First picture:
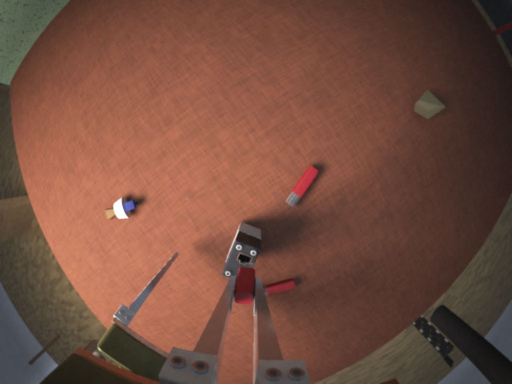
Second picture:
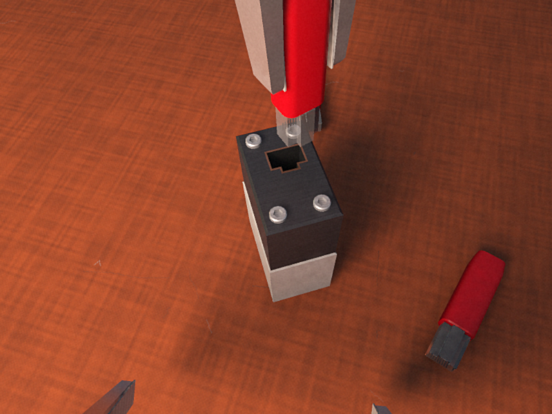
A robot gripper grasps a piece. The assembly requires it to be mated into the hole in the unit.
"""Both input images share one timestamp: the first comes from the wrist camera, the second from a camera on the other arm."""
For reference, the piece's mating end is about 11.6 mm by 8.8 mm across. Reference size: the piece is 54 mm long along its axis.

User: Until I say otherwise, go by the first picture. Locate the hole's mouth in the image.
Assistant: (244, 258)

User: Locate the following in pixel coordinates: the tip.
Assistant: (247, 265)

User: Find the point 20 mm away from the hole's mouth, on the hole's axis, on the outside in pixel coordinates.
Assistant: (243, 267)

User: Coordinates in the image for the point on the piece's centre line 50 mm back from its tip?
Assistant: (243, 295)

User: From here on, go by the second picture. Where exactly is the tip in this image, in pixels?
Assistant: (297, 133)

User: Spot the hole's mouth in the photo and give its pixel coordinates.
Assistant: (285, 156)

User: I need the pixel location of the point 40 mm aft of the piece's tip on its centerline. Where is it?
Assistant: (297, 27)

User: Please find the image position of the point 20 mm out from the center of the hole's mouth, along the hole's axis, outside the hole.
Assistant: (285, 117)

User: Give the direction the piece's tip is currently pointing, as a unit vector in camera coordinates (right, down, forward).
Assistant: [0.04, 0.50, 0.87]

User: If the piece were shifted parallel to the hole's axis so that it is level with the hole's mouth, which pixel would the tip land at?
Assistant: (297, 154)

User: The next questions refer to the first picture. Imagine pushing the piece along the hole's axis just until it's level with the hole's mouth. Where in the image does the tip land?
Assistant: (248, 260)

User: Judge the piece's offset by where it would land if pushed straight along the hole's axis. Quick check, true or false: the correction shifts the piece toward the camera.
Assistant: True

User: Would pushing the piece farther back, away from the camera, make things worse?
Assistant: Yes

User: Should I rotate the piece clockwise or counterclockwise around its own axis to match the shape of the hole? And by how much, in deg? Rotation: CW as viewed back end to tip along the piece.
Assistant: clockwise, 16°

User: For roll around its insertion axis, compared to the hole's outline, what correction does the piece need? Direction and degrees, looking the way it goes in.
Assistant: Clockwise 16°
